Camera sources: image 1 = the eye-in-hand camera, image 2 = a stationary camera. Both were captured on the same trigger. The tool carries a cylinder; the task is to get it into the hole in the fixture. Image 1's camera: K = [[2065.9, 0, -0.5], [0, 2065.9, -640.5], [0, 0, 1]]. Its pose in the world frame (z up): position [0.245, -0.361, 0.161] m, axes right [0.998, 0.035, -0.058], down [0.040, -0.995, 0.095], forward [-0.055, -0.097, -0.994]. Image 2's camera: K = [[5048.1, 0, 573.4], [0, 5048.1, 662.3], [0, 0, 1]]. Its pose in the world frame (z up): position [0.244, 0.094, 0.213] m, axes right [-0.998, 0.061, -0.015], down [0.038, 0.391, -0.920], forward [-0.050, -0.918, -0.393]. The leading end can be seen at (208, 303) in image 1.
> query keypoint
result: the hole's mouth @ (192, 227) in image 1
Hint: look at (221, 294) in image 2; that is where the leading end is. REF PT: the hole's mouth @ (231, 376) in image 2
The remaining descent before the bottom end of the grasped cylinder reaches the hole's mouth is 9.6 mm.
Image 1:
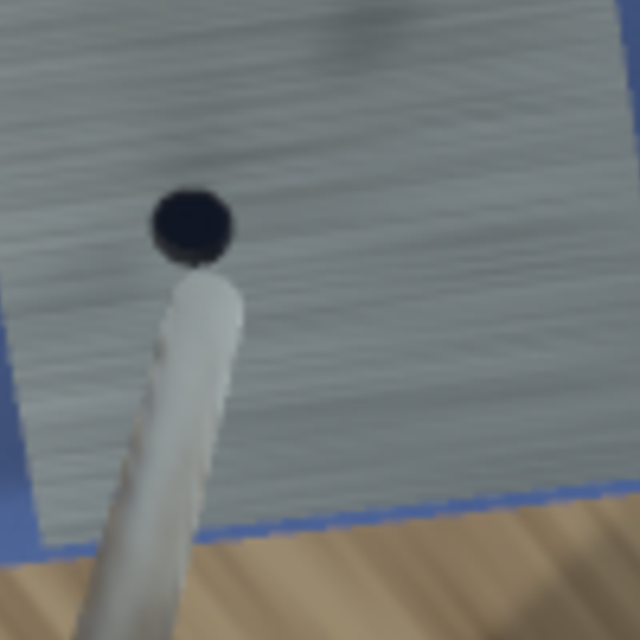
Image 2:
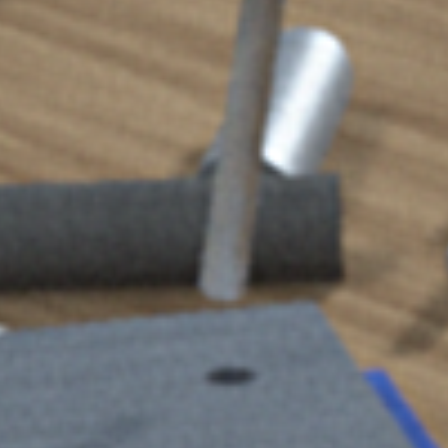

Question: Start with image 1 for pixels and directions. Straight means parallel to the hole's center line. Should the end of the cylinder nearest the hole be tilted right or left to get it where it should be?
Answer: left

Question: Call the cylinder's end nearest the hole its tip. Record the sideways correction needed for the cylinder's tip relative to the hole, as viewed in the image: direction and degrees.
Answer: Left, 10°

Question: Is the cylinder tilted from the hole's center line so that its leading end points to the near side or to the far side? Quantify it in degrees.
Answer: Far side, 1°

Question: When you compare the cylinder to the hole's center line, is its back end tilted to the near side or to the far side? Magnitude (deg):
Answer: Near side, 1°

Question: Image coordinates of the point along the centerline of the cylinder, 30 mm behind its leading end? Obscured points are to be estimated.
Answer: (127, 615)

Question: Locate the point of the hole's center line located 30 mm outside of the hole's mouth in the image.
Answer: (210, 504)

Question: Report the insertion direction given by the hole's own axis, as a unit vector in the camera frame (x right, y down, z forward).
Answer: [0.06, -0.09, 0.99]

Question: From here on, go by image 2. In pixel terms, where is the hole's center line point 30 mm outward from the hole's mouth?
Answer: (219, 115)

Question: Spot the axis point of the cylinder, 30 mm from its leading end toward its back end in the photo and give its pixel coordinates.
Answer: (259, 32)

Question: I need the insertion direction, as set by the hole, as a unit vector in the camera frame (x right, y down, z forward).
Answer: [0.01, 0.92, 0.39]

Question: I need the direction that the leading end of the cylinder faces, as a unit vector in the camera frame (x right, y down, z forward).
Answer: [-0.16, 0.91, 0.37]

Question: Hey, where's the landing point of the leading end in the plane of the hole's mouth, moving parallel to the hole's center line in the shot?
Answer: (224, 376)

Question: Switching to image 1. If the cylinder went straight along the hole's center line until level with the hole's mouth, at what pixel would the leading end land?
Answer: (202, 227)
